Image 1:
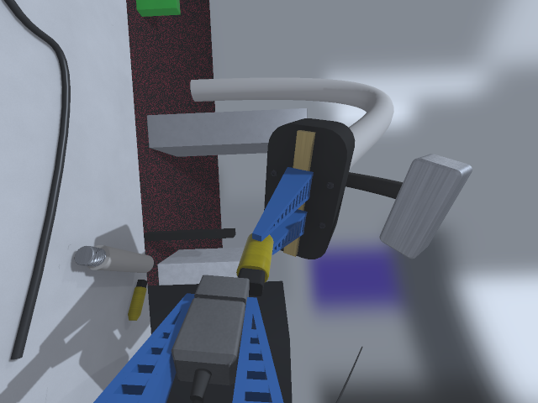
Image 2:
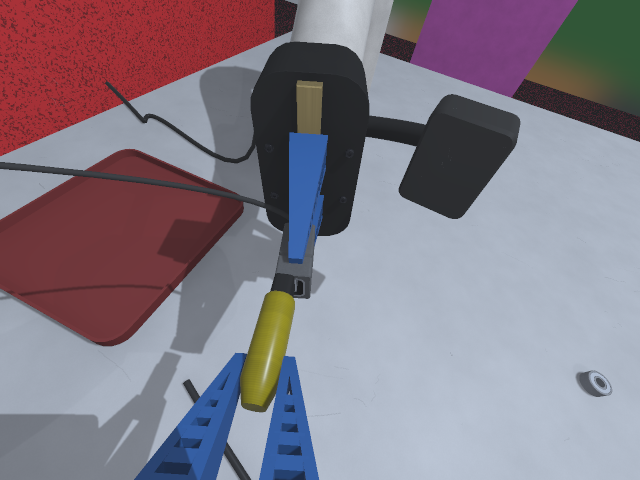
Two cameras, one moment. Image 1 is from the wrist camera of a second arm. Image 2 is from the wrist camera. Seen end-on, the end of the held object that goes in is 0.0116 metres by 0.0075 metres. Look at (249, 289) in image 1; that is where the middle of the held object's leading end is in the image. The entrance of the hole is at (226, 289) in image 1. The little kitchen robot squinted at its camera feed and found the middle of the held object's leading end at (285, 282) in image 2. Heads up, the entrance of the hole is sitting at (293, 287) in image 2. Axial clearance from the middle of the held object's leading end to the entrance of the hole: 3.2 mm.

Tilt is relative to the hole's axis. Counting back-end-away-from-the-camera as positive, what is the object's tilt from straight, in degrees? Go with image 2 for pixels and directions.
-2.2 degrees

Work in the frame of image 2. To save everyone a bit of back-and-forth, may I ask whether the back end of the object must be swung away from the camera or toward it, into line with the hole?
Away

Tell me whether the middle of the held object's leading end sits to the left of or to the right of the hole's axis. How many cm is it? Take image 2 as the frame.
Left, 0.35 cm

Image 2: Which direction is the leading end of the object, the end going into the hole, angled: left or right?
right

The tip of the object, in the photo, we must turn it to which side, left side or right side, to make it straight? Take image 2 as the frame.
left

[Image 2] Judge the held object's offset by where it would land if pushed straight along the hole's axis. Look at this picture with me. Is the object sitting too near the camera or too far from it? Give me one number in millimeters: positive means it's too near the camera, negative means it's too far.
+8.5 mm
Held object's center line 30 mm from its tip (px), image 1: (258, 248)
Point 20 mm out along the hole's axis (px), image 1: (235, 256)
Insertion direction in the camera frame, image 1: [-0.05, 0.45, -0.89]
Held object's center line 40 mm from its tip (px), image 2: (256, 397)
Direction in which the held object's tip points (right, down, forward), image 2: [0.12, -0.71, 0.69]
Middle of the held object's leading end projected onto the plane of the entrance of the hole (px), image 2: (286, 275)
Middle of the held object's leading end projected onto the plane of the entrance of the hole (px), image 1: (248, 295)
